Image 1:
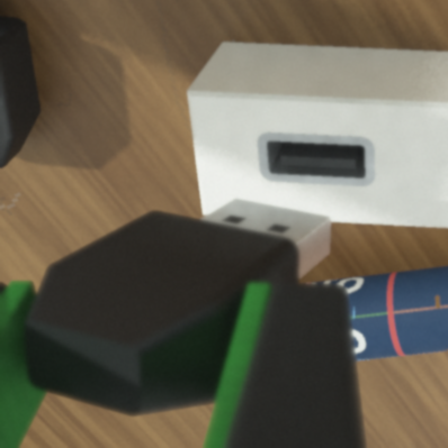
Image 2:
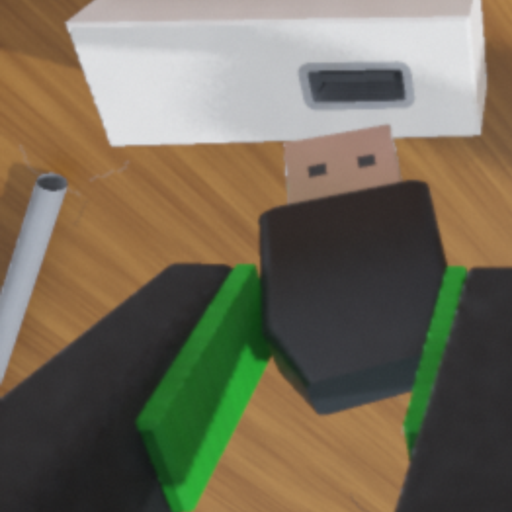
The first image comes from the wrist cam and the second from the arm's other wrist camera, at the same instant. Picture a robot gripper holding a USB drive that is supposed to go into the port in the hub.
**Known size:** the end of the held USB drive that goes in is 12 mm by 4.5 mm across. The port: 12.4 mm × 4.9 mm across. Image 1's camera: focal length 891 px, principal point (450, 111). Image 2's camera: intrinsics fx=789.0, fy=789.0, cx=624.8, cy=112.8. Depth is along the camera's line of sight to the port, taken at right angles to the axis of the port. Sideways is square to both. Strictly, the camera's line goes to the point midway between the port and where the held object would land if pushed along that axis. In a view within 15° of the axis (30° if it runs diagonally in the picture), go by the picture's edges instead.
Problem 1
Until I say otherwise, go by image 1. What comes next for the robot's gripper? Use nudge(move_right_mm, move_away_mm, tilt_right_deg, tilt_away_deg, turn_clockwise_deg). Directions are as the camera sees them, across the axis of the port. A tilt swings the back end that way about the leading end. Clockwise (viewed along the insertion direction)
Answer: nudge(0.9, -0.3, 19, 7, 0)

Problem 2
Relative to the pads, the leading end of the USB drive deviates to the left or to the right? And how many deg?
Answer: right, 19°

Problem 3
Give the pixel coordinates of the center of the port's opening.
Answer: (316, 159)

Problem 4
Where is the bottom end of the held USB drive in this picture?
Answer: (282, 225)

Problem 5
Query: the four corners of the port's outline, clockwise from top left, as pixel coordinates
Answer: (266, 140), (364, 145), (365, 178), (269, 173)

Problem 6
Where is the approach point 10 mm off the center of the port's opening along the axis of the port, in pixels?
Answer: (299, 203)

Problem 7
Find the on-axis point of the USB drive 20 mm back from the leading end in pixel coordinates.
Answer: (174, 301)

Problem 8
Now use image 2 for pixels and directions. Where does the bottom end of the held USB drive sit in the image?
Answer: (340, 145)

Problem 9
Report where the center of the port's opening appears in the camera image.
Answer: (357, 86)

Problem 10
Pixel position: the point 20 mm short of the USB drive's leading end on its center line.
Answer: (359, 279)

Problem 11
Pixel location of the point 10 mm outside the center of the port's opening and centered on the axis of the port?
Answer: (340, 124)

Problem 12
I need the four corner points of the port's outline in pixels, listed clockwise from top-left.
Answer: (306, 70), (402, 68), (406, 100), (313, 102)

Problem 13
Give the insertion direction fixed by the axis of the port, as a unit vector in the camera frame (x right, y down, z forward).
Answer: [-0.09, -0.51, 0.86]

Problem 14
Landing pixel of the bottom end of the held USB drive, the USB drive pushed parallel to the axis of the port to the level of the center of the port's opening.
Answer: (364, 86)

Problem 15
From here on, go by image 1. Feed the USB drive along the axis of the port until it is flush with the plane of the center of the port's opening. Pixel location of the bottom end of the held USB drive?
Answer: (308, 158)

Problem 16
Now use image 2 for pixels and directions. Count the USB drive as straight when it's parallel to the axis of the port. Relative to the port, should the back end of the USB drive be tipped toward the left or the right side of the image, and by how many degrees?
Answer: Toward the left side, 19 degrees

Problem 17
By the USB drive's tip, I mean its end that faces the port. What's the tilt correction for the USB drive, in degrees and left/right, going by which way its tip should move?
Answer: 19° right

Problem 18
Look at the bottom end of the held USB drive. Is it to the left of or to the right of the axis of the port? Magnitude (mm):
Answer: right, 0.9 mm

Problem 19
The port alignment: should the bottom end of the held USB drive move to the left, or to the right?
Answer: left
